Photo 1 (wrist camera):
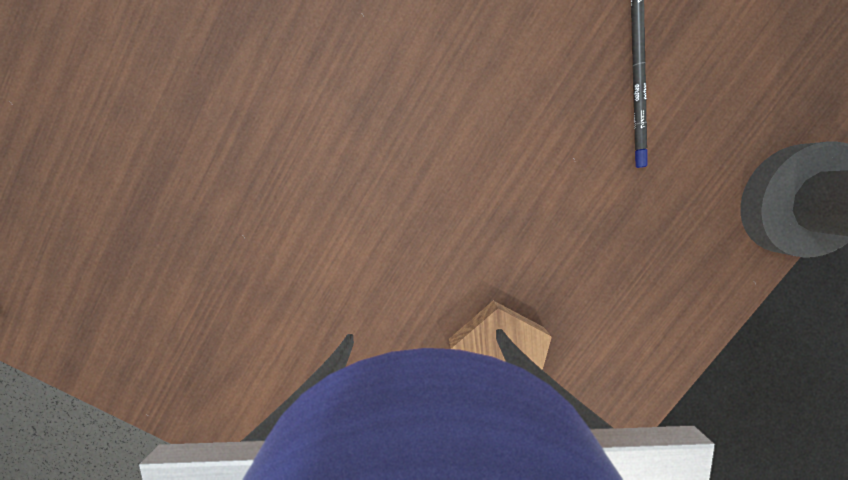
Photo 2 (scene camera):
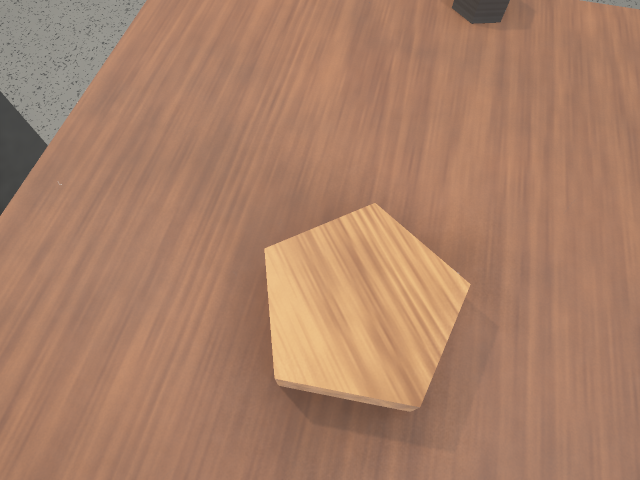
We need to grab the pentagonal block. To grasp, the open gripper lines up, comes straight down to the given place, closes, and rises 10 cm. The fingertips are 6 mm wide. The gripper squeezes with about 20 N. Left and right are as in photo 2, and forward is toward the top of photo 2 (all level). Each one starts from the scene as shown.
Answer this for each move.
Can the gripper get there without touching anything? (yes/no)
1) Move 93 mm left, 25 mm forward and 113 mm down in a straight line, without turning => yes
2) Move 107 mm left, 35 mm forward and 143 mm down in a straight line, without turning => no
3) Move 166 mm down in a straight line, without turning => no
